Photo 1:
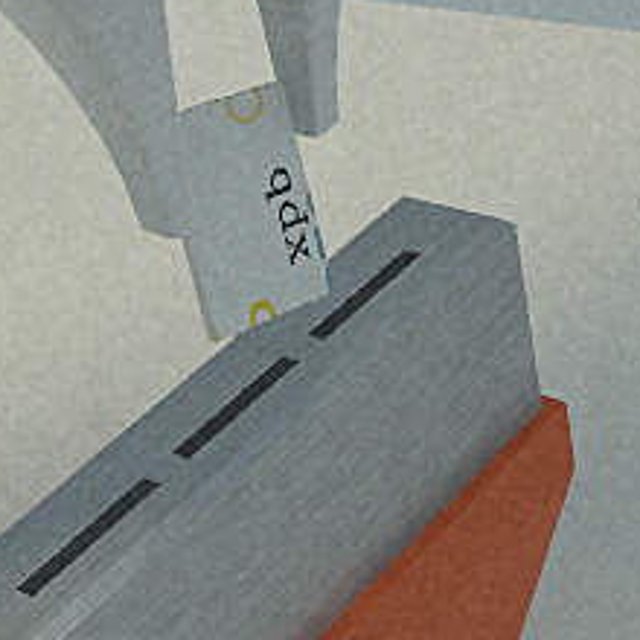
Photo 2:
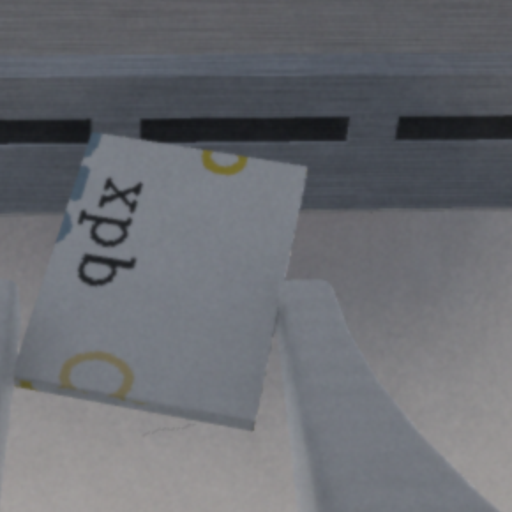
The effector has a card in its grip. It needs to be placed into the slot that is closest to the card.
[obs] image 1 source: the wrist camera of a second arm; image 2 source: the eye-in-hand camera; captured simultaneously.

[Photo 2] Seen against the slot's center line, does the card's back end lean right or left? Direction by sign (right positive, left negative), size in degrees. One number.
-17
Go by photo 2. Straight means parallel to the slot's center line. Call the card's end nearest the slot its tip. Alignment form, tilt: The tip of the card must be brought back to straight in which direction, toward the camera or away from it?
The tip must be brought back 15° away from the camera.
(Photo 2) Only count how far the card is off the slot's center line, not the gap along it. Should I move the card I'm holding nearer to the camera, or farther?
I should move it farther.
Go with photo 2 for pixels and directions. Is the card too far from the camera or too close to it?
Too close to the camera, by 6 mm.
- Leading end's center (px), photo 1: (273, 315)
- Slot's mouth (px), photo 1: (236, 405)
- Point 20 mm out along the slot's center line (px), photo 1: (206, 294)
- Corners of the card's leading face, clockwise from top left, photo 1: (209, 342), (324, 291), (334, 290), (219, 342)
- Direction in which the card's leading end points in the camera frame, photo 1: [0.26, 0.96, 0.14]
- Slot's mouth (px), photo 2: (245, 131)
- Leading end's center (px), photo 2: (198, 154)
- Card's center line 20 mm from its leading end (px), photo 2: (159, 303)
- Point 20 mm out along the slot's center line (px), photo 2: (261, 228)
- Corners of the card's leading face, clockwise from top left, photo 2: (92, 130), (307, 165), (306, 177), (93, 143)
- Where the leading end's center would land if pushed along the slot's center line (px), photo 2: (192, 92)
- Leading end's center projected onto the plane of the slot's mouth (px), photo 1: (291, 389)
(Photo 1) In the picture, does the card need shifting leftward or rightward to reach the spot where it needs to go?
It needs shifting leftward.
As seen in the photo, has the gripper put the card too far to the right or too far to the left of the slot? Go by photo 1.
It has put it too far to the right.
